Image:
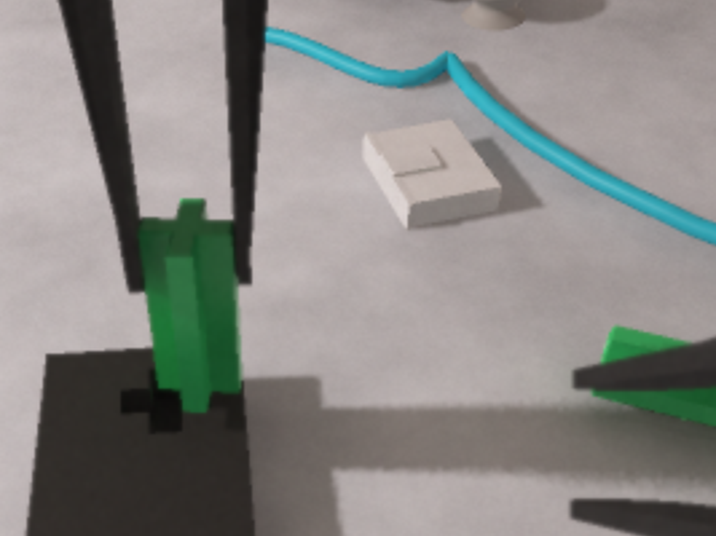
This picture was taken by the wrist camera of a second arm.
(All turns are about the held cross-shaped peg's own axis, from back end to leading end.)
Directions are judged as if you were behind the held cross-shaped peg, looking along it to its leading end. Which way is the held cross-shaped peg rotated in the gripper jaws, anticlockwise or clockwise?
clockwise
